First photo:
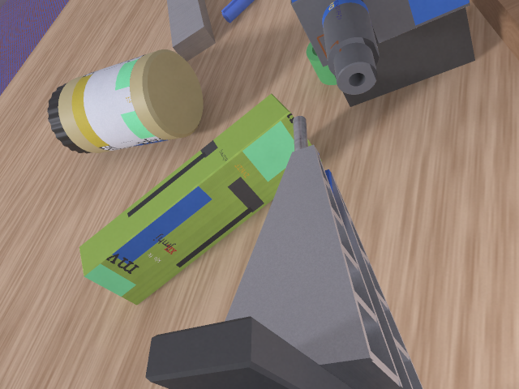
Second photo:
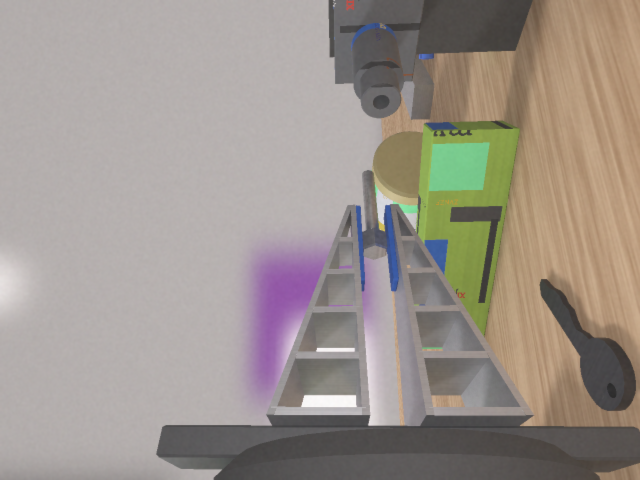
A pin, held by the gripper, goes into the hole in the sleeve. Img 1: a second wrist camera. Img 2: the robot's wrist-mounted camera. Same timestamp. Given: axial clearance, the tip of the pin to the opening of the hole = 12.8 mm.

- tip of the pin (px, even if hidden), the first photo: [299, 119]
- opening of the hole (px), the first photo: [357, 79]
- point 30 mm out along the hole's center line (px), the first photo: [370, 147]
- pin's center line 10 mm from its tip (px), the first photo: [300, 142]
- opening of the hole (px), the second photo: [381, 102]
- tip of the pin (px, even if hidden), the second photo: [367, 173]
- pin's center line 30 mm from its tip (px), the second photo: [373, 243]
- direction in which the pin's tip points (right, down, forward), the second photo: [0.01, -0.80, 0.60]
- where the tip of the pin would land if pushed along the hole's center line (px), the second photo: [365, 148]
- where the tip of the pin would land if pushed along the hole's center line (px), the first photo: [297, 92]
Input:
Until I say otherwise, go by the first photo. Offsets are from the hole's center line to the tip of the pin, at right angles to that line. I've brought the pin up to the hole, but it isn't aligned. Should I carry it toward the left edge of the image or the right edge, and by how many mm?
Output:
The right edge, 20 mm
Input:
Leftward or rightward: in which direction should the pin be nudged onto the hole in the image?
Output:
Rightward
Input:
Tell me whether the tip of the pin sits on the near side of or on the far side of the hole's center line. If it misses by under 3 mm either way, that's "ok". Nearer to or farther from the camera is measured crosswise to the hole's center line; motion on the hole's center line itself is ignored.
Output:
ok
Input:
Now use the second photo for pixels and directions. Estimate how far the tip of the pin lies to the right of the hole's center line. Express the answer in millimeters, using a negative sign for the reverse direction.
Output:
-7
